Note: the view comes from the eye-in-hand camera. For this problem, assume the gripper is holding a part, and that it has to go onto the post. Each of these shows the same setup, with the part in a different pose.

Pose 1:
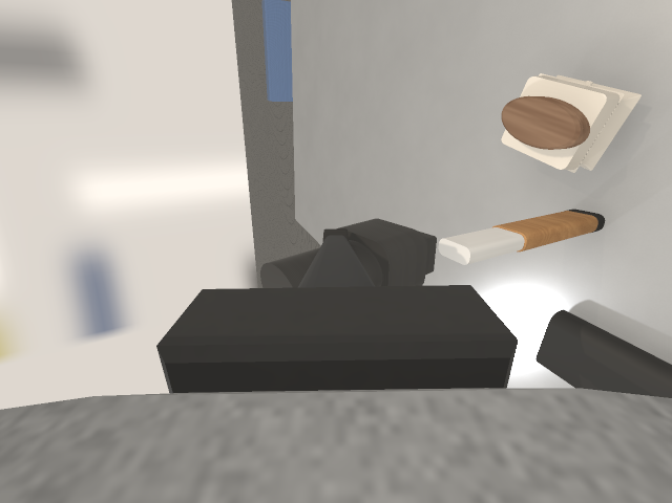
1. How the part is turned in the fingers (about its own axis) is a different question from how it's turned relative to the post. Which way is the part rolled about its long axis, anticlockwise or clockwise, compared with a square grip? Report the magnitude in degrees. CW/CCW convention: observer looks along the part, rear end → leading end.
0 degrees
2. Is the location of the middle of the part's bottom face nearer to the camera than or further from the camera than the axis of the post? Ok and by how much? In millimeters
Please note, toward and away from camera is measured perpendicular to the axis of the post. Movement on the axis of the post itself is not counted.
11.7 mm further
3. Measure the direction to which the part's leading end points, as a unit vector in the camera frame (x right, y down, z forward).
[0.80, -0.25, 0.55]

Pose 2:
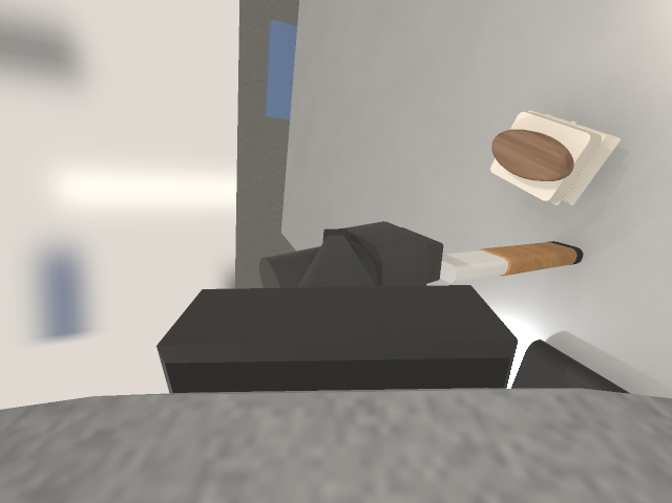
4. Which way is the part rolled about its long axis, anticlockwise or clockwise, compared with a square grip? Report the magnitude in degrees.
0 degrees
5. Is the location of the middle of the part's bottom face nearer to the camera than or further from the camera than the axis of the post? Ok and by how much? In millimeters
2.9 mm further
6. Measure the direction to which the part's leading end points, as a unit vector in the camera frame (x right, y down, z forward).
[0.89, -0.18, 0.43]

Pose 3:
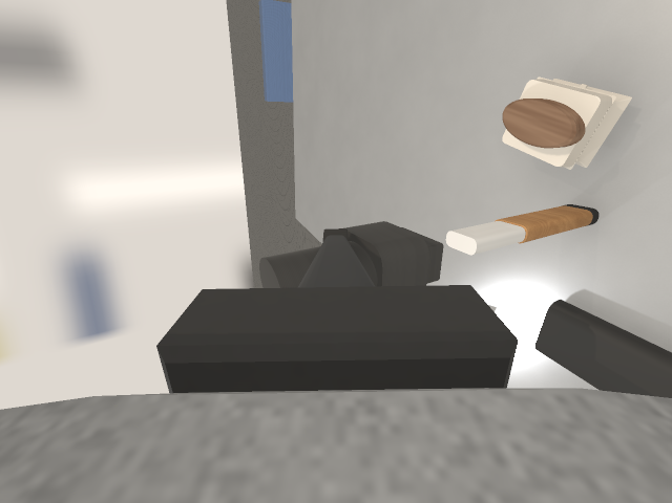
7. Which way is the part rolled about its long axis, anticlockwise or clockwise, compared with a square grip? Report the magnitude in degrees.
0 degrees
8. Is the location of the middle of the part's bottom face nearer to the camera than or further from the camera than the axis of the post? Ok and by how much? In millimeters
0.0 mm
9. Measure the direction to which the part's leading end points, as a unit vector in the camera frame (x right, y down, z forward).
[0.89, -0.18, 0.43]

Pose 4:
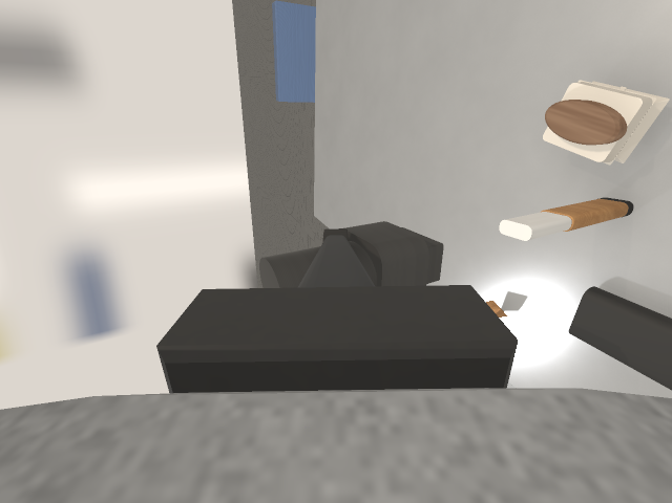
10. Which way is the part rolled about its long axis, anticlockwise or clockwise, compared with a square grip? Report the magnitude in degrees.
0 degrees
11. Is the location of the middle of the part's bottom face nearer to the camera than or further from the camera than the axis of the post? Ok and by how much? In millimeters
0.1 mm further
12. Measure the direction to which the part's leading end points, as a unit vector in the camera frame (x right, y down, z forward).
[0.89, -0.18, 0.42]

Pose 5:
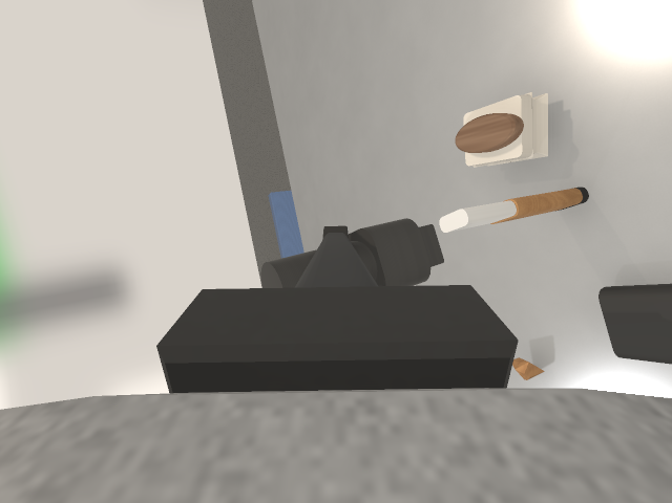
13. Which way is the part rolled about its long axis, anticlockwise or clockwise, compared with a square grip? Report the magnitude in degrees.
29 degrees anticlockwise
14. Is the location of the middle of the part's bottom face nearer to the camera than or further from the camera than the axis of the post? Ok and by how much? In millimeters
1.8 mm nearer
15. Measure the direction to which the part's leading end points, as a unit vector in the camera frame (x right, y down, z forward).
[0.87, -0.22, 0.44]

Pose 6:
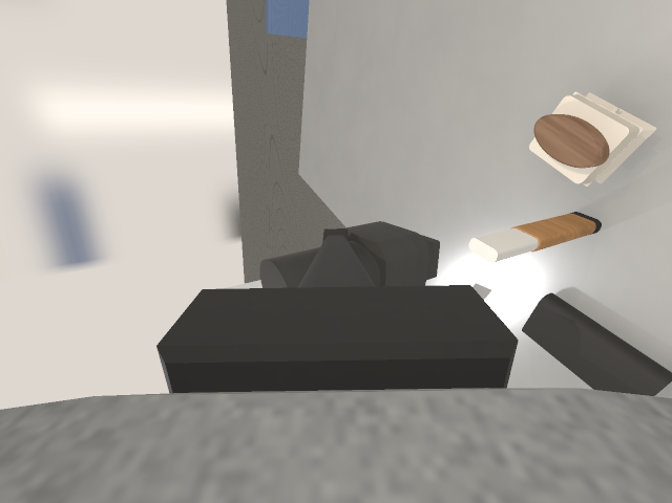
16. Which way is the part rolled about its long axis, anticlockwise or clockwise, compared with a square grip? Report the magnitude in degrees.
1 degree anticlockwise
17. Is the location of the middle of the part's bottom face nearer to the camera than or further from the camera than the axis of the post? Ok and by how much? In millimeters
8.4 mm nearer
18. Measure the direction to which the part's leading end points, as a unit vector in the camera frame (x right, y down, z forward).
[0.84, -0.20, 0.50]

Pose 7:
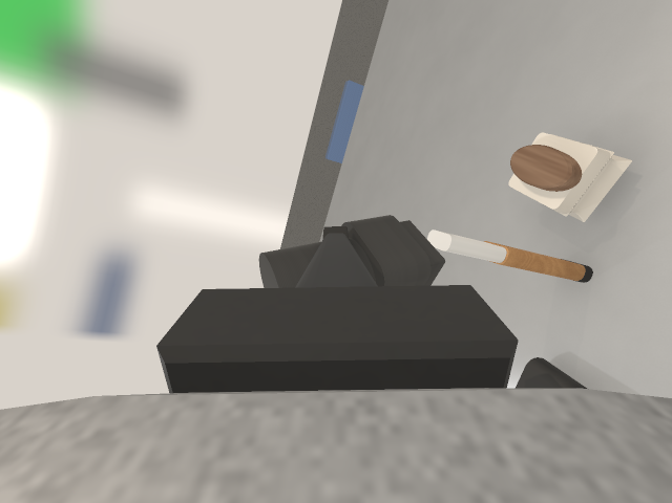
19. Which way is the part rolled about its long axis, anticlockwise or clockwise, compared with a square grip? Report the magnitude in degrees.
25 degrees clockwise
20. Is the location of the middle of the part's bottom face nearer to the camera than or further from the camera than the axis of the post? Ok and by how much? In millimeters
11.1 mm nearer
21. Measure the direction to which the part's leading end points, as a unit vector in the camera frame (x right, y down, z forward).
[0.89, -0.18, 0.43]

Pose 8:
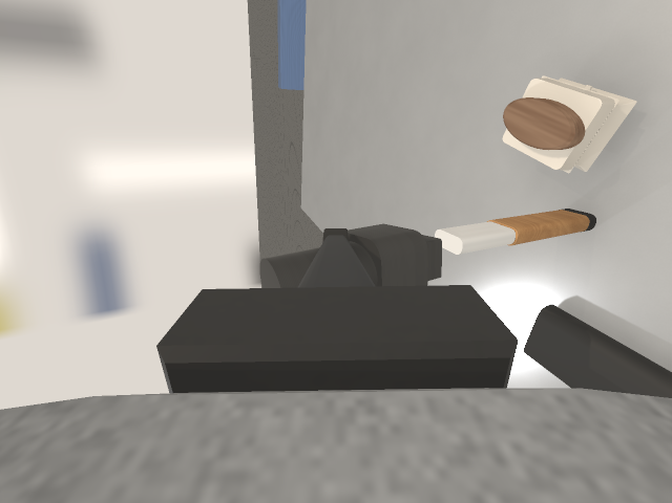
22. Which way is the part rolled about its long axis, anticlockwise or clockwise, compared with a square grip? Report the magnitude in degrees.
8 degrees anticlockwise
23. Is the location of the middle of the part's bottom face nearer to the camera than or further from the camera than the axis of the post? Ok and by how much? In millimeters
2.5 mm nearer
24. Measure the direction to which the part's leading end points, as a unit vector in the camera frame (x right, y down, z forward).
[0.89, -0.18, 0.43]
